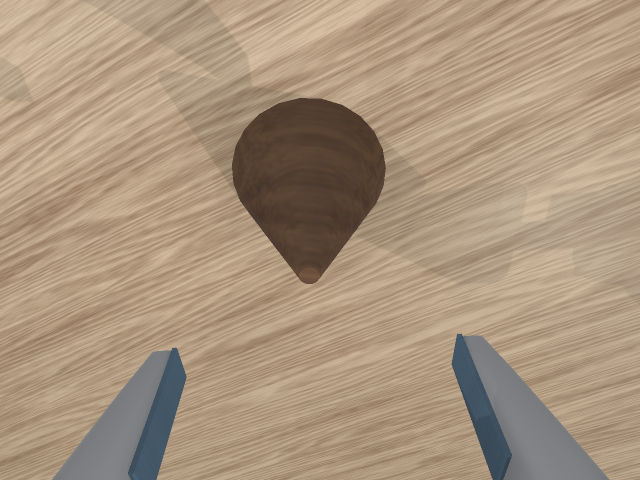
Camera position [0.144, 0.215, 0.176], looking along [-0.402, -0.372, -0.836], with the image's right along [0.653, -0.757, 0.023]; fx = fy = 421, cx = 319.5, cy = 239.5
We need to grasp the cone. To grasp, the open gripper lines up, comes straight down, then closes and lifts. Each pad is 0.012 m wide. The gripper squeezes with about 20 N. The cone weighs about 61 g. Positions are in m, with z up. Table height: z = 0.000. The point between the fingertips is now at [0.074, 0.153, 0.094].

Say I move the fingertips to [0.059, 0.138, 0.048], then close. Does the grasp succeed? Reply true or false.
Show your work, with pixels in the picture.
Open fingertips: [224, 307] and [414, 298]
Their height above the table: 0.048 m
Way in: clear.
Between the pads: nothing. They close 0.014 m to the side of it.
Answer: false
